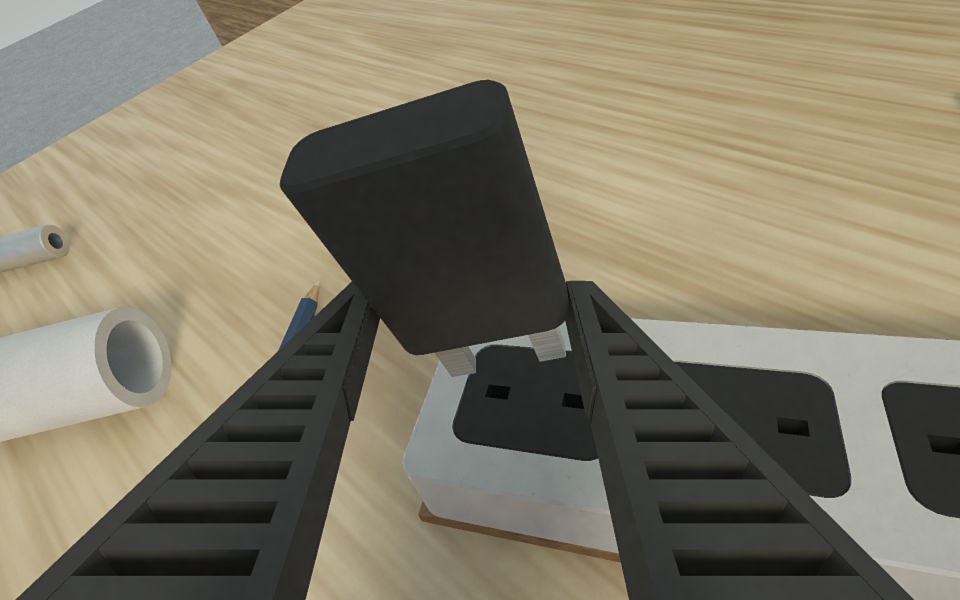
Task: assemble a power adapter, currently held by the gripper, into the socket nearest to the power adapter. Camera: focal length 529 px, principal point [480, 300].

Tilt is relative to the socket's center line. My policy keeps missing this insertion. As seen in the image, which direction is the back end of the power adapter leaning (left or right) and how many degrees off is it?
Left, 8 degrees
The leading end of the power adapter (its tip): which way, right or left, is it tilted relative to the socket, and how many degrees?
Right, 8°
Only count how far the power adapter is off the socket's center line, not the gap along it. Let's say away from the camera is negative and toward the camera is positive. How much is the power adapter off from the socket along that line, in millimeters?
+5.2 mm
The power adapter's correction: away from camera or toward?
Away from the camera.
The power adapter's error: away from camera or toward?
Toward the camera.
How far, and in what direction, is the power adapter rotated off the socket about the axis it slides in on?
14 degrees counterclockwise
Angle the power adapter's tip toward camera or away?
toward
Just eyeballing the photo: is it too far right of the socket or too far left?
It's too far left.
